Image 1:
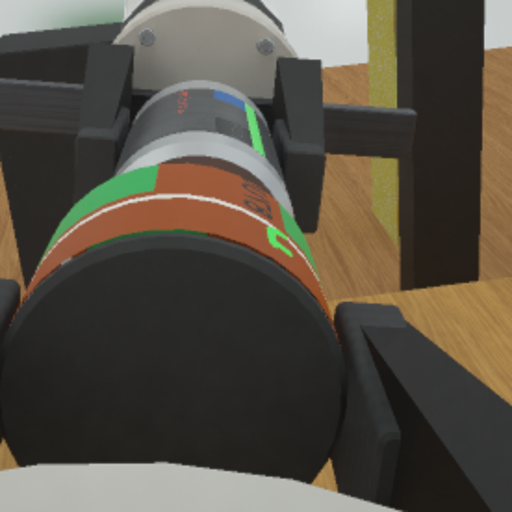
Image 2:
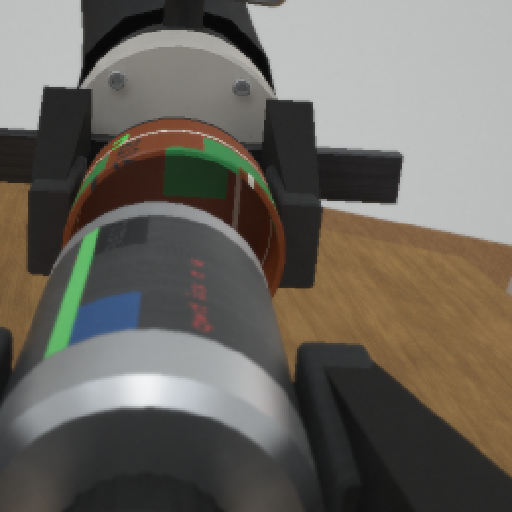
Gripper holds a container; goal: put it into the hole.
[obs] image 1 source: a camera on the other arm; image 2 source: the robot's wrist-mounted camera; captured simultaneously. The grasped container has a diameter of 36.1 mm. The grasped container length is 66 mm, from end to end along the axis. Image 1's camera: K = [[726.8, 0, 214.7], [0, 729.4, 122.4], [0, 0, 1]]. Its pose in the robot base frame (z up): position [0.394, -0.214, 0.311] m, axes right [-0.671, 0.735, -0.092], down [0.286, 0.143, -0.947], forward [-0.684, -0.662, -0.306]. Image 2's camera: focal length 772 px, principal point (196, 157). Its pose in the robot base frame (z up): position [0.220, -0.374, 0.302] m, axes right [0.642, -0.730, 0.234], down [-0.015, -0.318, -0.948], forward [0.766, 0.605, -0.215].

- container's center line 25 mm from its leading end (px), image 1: (198, 190)
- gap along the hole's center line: 20 mm
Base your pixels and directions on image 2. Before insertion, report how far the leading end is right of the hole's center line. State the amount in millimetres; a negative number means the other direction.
-2
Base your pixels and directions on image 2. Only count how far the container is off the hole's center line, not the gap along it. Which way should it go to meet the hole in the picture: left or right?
Right
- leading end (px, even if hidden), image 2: (158, 301)
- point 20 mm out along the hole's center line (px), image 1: (183, 238)
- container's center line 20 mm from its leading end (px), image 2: (154, 365)
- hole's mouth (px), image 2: (174, 255)
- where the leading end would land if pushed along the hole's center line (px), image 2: (160, 255)
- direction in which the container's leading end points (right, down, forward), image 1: [0.01, 0.27, -0.96]
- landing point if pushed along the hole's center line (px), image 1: (195, 294)
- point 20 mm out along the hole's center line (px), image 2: (173, 302)
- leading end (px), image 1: (197, 240)
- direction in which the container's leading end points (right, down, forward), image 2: [-0.02, -0.27, 0.96]
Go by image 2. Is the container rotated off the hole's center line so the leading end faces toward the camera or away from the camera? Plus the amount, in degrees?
0°
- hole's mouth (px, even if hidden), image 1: (179, 292)
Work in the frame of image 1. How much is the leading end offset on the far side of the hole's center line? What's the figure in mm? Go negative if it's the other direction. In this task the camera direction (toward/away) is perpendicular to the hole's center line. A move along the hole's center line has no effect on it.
0
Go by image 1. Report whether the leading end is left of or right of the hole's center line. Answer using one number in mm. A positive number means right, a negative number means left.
+2
